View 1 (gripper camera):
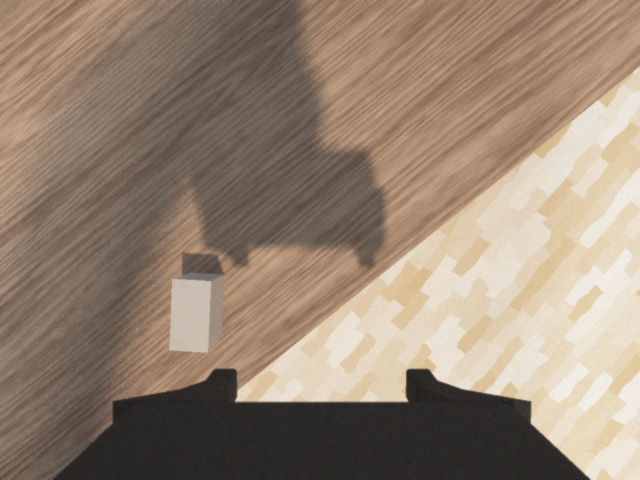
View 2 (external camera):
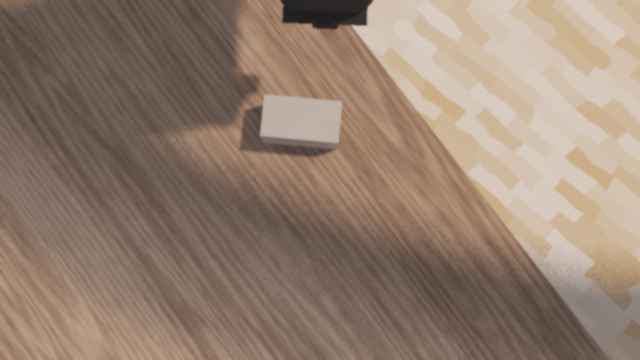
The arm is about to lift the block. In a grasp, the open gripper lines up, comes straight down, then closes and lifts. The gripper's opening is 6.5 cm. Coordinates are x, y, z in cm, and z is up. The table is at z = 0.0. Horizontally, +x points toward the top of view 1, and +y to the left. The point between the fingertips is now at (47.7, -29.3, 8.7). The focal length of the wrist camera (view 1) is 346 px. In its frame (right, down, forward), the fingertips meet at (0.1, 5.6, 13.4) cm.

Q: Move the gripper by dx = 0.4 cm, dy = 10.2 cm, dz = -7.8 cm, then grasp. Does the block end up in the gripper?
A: No.

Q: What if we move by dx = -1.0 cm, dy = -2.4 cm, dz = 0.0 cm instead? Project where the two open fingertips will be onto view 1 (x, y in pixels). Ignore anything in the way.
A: (298, 408) and (466, 408)

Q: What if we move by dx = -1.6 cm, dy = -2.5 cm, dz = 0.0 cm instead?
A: (302, 425) and (469, 425)

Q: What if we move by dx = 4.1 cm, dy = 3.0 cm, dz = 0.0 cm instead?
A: (158, 278) and (328, 277)

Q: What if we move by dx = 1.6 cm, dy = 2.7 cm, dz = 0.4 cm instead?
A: (162, 345) and (336, 345)
